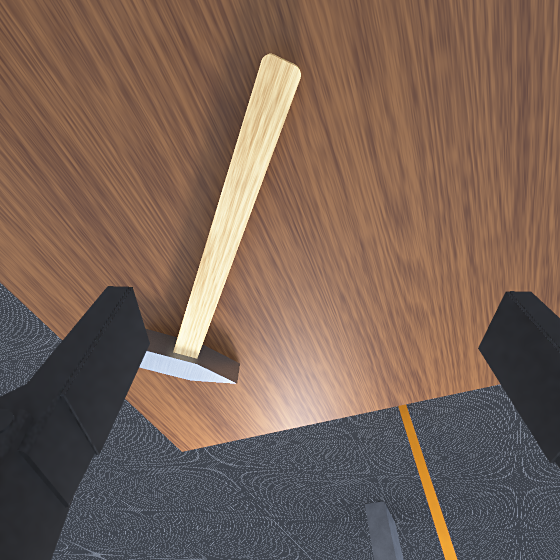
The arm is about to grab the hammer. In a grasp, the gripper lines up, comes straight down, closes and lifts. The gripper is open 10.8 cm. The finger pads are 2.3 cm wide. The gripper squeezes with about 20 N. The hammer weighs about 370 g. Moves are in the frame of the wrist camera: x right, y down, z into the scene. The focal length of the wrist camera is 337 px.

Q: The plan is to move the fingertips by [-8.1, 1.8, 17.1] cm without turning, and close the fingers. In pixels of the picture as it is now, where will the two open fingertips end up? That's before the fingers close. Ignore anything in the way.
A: [128, 315] and [260, 317]

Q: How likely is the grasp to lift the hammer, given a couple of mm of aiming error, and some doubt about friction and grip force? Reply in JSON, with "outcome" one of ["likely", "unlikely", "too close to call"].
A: {"outcome": "likely"}

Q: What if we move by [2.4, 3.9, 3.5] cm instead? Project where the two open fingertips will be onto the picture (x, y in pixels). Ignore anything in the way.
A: [235, 401] and [496, 405]

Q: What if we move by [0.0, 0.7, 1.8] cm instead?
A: [162, 330] and [459, 334]

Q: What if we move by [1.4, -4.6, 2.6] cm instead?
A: [204, 191] and [484, 194]
